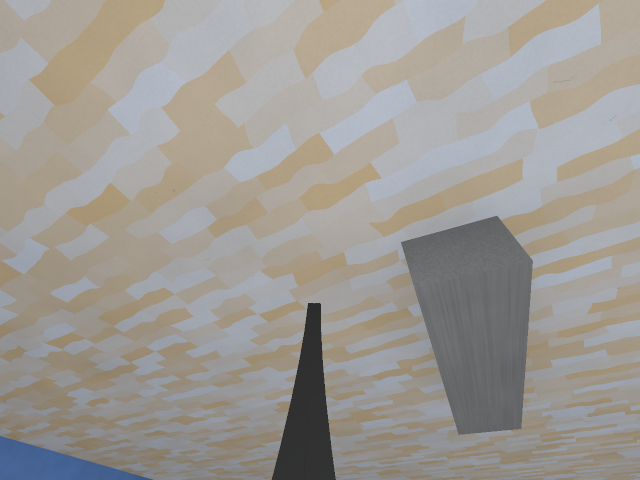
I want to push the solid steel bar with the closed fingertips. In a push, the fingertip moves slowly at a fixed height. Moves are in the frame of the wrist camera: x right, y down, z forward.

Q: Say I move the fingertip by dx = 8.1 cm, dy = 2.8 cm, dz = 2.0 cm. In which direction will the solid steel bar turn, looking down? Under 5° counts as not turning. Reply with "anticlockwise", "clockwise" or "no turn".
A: clockwise

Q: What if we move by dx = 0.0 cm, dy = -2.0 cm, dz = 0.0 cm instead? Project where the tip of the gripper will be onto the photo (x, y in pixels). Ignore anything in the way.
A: [314, 269]

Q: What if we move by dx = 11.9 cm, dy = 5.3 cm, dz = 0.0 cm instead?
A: [565, 422]
